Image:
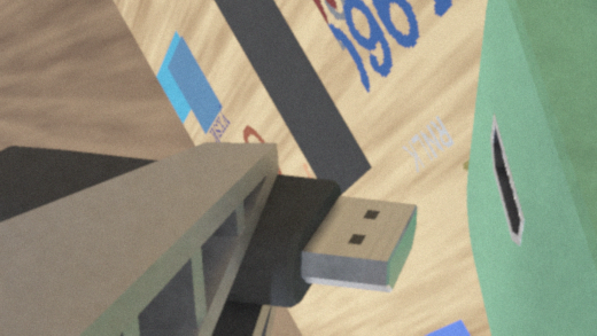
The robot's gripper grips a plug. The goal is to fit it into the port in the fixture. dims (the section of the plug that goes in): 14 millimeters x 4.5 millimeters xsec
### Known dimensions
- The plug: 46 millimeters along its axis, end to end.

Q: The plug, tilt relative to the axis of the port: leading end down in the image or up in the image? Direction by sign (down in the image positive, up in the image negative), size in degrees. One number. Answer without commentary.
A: 12.5

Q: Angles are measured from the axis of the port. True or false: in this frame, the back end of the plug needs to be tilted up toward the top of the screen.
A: False

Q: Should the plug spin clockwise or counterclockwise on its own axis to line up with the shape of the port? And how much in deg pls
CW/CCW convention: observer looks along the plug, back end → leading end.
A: 26.0 degrees clockwise

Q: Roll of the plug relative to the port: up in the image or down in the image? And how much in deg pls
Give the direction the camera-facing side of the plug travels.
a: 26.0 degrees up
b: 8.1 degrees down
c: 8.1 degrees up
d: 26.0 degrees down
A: a

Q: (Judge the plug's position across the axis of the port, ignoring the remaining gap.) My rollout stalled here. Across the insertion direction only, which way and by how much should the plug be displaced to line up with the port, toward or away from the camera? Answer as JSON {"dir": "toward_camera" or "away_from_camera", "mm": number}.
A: {"dir": "away_from_camera", "mm": 9.7}

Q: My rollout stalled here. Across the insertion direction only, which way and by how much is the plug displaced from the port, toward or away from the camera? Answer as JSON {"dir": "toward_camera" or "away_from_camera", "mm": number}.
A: {"dir": "toward_camera", "mm": 9.7}

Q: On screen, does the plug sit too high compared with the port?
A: No

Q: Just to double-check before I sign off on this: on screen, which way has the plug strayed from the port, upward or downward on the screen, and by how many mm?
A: Downward, 6.1 mm

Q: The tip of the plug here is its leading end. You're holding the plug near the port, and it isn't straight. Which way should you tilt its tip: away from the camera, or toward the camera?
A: away

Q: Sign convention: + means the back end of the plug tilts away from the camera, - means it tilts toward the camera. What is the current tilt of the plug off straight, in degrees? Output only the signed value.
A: +16.4

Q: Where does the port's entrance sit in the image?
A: [505, 184]

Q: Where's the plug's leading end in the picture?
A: [403, 251]

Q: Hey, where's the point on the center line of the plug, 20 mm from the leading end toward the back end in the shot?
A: [217, 229]

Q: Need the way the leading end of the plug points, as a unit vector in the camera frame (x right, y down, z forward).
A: [0.99, 0.10, -0.05]

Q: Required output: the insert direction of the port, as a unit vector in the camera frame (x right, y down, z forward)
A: [0.96, -0.06, 0.26]

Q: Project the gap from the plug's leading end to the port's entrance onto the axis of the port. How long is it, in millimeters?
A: 13.6 mm

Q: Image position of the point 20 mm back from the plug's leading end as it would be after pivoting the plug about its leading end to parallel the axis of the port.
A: [203, 274]

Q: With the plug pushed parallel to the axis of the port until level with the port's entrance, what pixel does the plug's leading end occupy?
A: [529, 236]

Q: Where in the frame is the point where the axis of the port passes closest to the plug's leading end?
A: [389, 195]
